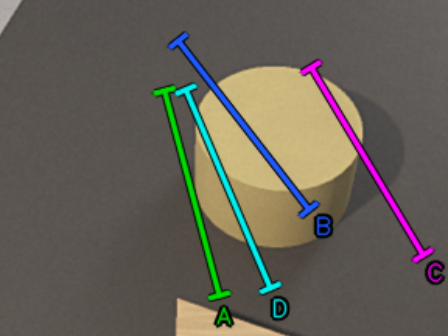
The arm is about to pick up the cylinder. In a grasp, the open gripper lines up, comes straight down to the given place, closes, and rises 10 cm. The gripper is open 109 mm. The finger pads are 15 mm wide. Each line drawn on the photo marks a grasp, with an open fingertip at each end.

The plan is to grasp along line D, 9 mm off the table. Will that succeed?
Yes
